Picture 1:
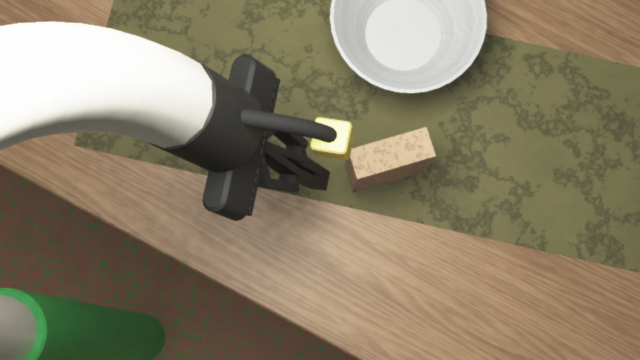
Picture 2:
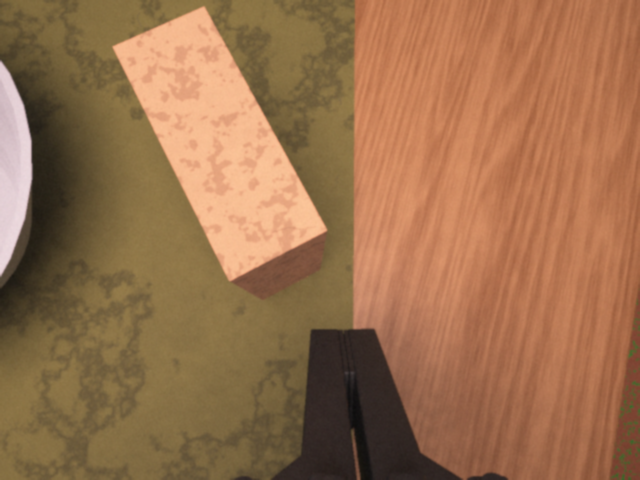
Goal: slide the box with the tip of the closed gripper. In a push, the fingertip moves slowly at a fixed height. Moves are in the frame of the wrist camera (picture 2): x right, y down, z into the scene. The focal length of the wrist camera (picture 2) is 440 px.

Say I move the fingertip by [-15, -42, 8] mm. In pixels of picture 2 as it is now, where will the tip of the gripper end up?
[296, 217]

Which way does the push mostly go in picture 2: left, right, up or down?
up

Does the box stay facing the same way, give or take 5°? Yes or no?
No
